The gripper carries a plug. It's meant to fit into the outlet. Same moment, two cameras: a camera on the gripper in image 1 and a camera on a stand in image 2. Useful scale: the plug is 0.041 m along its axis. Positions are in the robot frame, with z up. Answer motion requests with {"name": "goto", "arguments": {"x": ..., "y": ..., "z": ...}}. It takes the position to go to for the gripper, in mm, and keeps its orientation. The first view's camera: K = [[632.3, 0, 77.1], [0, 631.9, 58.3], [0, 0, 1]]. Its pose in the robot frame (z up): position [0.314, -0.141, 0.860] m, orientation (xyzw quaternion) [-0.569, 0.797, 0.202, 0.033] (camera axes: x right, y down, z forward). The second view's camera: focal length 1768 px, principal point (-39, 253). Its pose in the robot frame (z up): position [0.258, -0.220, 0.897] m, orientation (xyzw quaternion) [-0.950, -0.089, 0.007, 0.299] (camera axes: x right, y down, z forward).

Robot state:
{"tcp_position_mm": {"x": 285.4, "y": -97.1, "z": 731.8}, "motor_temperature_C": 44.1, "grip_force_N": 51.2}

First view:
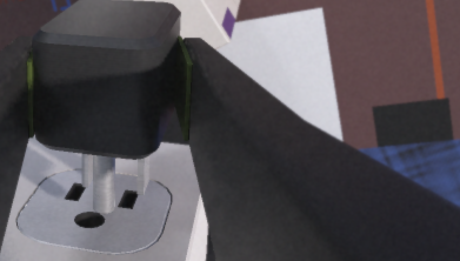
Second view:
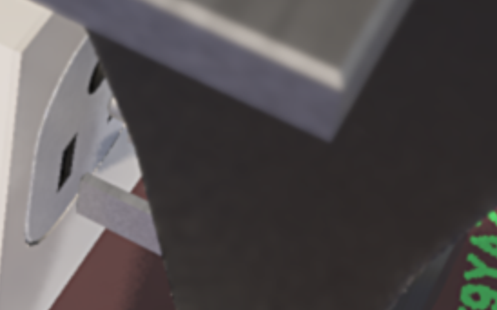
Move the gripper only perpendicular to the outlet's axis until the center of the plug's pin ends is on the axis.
{"name": "goto", "arguments": {"x": 286.6, "y": -94.0, "z": 731.1}}
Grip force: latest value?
51.2 N
